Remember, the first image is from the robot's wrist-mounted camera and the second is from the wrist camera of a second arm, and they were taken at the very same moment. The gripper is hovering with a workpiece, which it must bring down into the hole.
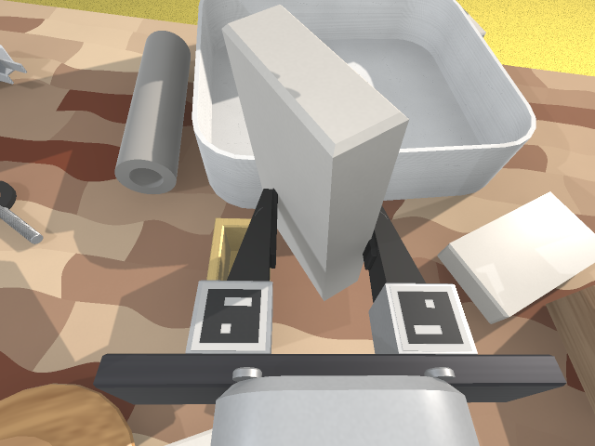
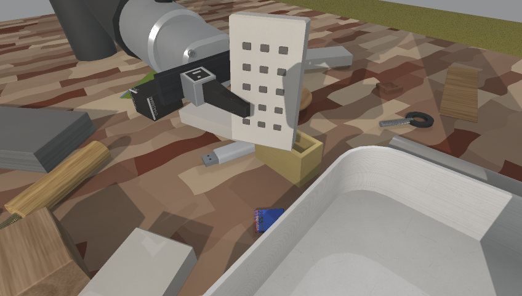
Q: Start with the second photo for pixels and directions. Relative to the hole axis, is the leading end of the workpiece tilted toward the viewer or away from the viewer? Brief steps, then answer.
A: Leading end at (263, 140)
50 mm back along its center line: (267, 71)
If it were straight, that would be at (261, 73)
The difference has a component of 2.9 px away from the viewer
At about 0.68 px/mm, that's 2.9 / 0.68 = 4.3 mm
Its upper end leans asin(4.3 / 50) = 5° that way, so its leading end points toward the viewer
Answer: toward
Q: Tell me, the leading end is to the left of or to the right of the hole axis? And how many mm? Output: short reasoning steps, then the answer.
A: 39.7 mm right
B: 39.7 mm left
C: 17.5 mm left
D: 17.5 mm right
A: Leading end at (263, 140), hole at (287, 135)
Gap along the axis ≈ 13.5 mm
Pushed straight in, it lands at (264, 155)
Its miss has a component of 22.6 px to the left
Scale that way ≈ 1.29 px/mm
Offset = 22.6 / 1.29 = 17.5 mm
Answer: C
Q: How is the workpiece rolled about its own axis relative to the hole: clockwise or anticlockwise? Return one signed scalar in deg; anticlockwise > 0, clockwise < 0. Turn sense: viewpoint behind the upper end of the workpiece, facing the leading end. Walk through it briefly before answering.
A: Across its leading end, its midline runs from (237, 135) to (291, 146)
Matched to the hole, that would run from (246, 129) to (284, 153)
So it's rolled about 30° anticlockwise
Answer: 30
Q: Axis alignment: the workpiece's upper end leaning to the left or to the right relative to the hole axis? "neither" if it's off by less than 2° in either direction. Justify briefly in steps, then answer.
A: Leading end at (263, 140)
50 mm back along its center line: (267, 71)
If it were straight, that would be at (261, 73)
The difference has a component of 6.2 px to the right
At about 1.66 px/mm, that's 6.2 / 1.66 = 3.7 mm
Its upper end leans asin(3.7 / 50) = 4° that way, so its leading end points to the left
Answer: right
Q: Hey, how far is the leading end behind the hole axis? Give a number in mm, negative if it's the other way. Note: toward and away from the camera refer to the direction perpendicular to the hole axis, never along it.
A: -24.6
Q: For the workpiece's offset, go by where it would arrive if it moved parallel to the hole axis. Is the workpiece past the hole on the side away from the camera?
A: No
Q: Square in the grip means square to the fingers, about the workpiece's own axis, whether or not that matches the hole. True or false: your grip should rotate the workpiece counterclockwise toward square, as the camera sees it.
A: False
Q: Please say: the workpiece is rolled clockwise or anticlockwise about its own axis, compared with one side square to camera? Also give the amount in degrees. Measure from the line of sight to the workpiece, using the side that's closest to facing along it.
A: clockwise, 16°
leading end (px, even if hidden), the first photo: (310, 247)
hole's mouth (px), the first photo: (238, 272)
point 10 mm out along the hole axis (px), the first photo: (235, 262)
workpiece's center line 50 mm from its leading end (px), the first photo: (307, 168)
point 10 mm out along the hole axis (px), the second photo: (287, 125)
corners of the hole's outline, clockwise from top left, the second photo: (261, 128), (275, 121), (315, 142), (300, 152)
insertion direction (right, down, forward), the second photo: [0.04, 0.78, 0.62]
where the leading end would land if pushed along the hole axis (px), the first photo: (307, 261)
